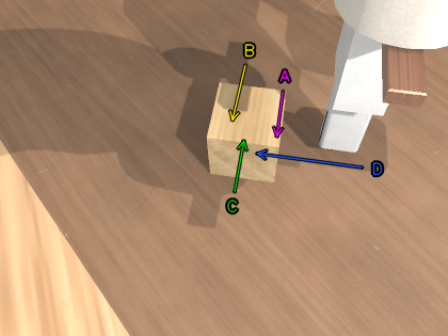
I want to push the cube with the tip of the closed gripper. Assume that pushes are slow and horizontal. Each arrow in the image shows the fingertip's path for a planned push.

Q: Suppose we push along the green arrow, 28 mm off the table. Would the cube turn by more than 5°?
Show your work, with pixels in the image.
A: The push goes from (234, 191) to (243, 141).
In the image, it goes mostly up.
The center of mass is at (247, 133). Projected to the push's height, it's at (247, 121).
The push's line passes through the center of mass.
Pushing up, through the center of mass, slides it with almost no turn.
Answer: No
